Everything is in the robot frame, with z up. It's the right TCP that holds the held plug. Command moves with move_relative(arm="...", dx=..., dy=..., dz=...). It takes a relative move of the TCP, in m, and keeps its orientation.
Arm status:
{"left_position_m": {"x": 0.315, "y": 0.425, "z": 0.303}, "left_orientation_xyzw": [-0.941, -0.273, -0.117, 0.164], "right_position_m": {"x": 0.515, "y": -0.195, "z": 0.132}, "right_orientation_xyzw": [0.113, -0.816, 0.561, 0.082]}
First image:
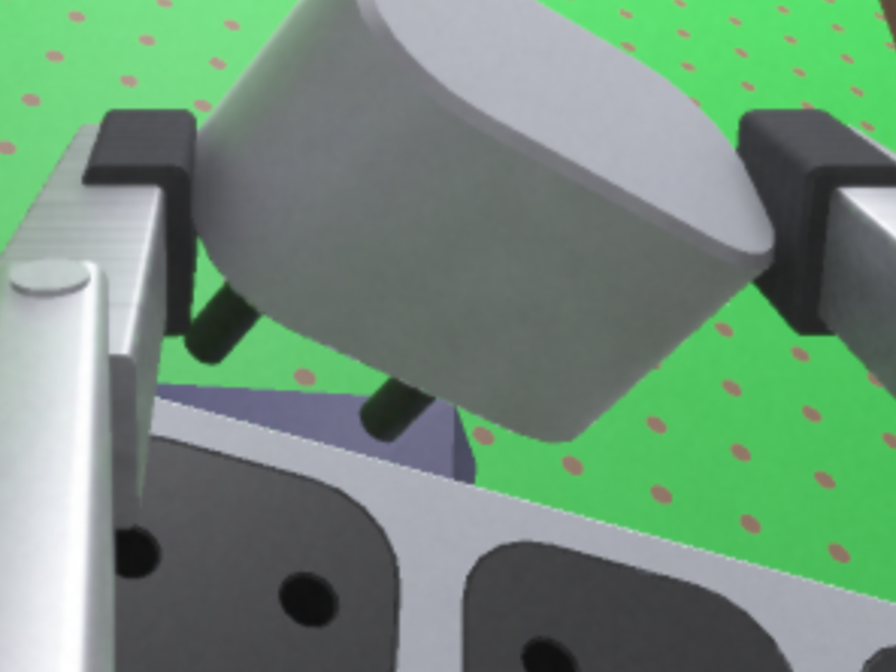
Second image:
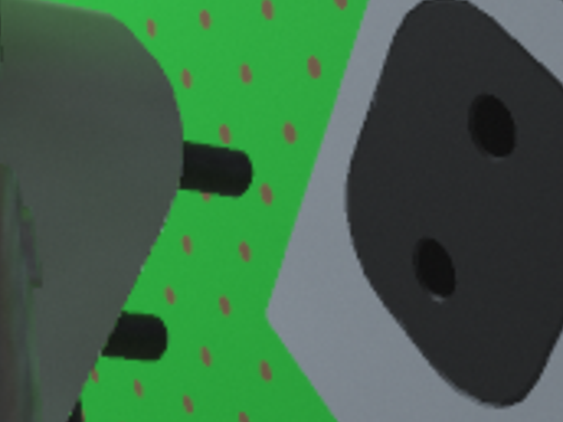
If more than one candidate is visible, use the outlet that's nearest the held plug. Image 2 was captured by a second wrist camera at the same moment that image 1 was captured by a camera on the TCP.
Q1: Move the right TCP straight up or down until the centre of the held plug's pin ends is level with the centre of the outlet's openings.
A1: move_relative(arm="right", dx=0.000, dy=0.000, dz=-0.029)

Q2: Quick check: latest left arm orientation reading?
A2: [-0.941, -0.273, -0.117, 0.164]

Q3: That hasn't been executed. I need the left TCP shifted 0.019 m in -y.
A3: move_relative(arm="left", dx=0.000, dy=-0.019, dz=0.000)
